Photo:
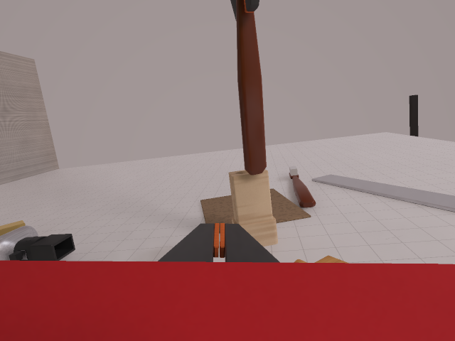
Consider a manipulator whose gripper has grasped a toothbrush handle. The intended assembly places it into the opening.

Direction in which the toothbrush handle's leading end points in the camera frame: [0.09, 0.94, 0.33]
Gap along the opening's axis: 1 mm
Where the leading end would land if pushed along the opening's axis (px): [256, 174]

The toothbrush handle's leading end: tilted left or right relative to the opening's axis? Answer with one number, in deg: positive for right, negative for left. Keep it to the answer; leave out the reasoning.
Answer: -2

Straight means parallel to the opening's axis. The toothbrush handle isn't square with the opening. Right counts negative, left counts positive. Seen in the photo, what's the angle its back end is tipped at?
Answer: -2°

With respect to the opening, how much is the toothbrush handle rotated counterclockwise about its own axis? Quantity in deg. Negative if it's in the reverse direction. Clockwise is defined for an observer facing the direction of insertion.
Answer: 8

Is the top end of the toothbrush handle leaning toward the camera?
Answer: Yes

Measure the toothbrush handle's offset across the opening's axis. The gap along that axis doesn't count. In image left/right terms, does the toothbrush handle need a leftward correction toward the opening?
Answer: Yes

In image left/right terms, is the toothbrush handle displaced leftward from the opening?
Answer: No

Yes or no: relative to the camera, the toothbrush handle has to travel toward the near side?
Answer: No

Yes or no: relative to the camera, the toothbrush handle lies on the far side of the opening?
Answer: No
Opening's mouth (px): [247, 171]
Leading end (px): [256, 173]
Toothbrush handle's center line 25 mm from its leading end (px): [253, 137]
